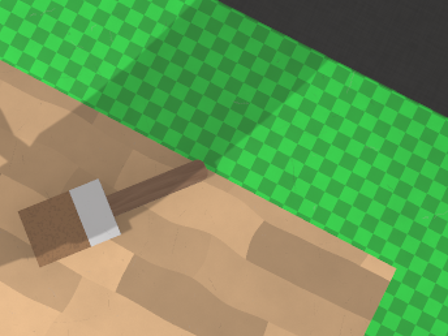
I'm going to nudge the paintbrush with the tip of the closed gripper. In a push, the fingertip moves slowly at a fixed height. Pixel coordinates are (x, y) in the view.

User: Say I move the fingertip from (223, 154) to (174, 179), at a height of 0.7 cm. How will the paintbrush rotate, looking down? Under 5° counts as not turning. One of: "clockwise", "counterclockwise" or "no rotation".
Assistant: no rotation
